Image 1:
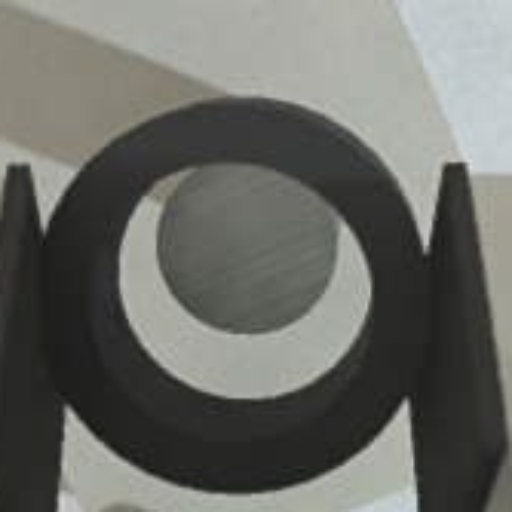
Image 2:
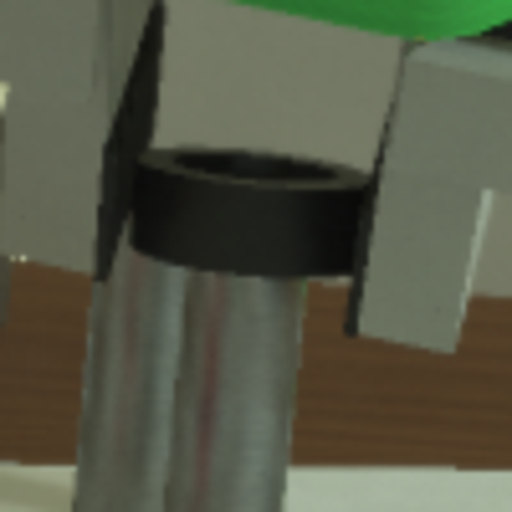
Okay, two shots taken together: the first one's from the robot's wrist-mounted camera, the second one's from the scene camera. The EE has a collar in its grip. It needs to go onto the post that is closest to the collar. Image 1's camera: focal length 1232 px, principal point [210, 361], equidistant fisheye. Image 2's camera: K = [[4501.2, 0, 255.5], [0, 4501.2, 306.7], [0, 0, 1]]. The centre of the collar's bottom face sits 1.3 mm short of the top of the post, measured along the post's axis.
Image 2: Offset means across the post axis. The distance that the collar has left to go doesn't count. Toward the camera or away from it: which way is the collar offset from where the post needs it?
Toward
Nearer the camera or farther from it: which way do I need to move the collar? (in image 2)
Farther from it.
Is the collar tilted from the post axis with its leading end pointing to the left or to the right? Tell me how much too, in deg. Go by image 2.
0°
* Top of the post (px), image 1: [246, 246]
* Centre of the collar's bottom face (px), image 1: [244, 276]
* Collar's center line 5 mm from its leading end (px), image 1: [237, 290]
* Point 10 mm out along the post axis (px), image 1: [231, 272]
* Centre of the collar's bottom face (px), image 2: [246, 256]
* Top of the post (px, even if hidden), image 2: [247, 264]
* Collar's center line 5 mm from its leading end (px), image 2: [250, 211]
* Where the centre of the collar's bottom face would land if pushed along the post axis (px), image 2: [245, 267]
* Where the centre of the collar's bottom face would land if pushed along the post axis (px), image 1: [245, 273]
